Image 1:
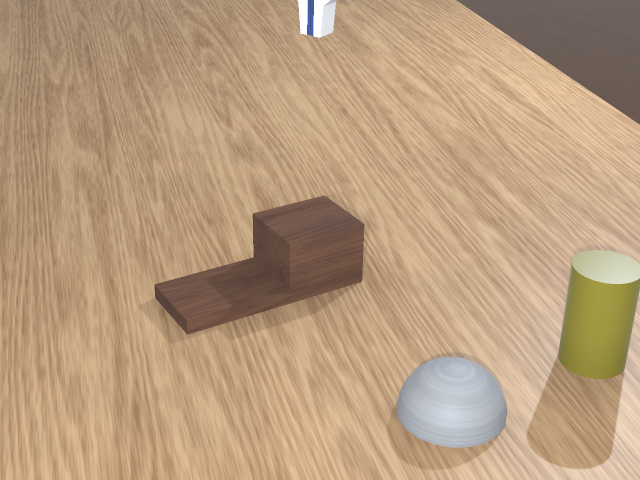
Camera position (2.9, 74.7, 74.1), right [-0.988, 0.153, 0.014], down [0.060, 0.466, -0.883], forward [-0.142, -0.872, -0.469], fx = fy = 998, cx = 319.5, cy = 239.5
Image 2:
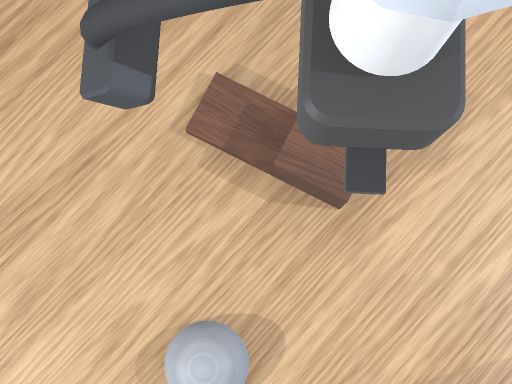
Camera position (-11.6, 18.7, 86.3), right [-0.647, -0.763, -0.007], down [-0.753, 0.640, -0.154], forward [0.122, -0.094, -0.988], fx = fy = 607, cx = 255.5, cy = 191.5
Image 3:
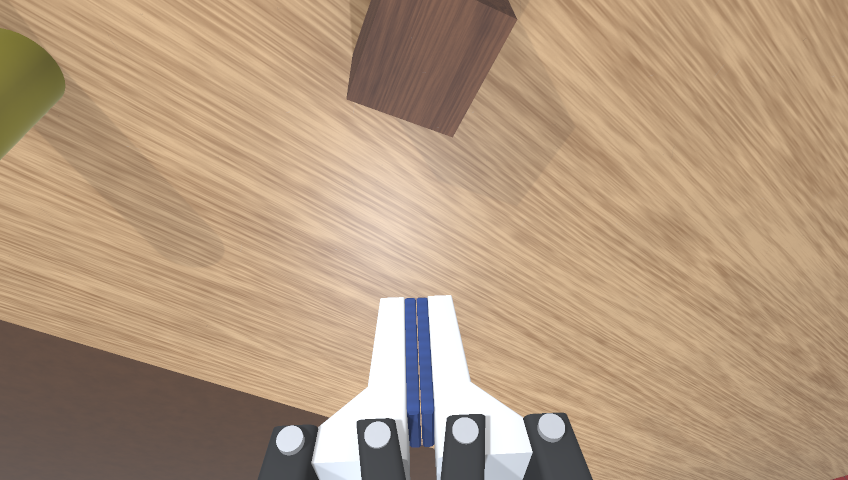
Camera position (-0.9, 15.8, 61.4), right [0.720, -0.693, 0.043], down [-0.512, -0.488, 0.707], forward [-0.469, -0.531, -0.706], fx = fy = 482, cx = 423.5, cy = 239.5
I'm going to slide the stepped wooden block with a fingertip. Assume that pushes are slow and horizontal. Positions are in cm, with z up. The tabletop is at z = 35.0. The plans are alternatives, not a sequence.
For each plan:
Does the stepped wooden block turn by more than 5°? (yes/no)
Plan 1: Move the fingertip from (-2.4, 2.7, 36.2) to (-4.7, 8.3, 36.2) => yes
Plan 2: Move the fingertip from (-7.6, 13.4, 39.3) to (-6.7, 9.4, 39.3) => yes
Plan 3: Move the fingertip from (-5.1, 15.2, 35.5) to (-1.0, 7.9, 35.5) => yes
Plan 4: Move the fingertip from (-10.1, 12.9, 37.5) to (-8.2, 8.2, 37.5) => yes
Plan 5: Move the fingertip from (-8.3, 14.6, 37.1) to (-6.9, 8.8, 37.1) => yes
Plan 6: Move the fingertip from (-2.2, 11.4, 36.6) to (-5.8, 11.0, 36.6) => yes
